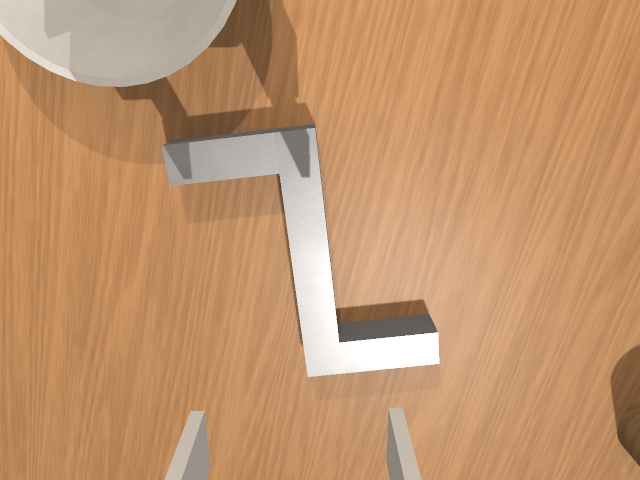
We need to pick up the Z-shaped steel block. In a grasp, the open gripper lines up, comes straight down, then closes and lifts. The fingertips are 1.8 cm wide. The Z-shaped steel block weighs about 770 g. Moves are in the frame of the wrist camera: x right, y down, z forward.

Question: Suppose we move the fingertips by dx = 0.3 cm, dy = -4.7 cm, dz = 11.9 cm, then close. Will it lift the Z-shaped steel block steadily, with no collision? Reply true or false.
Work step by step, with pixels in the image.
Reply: Open fingertips: (266, 253) and (361, 251)
Their height above the table: 1.3 cm
Way in: clear.
The fingers overlap it by 0.8 cm from their tips.
Width at the pads: 2.1 cm
Once gripped, the pads press on it about 5° from head-on.
Weight: about 770 g
Center of mass: (311, 255), 0.3 cm horizontally from the middle of where it's gripped
The pads can hold that.
Answer: true

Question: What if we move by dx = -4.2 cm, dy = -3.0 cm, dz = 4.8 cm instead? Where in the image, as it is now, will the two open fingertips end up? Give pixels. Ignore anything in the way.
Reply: (125, 304) and (256, 302)
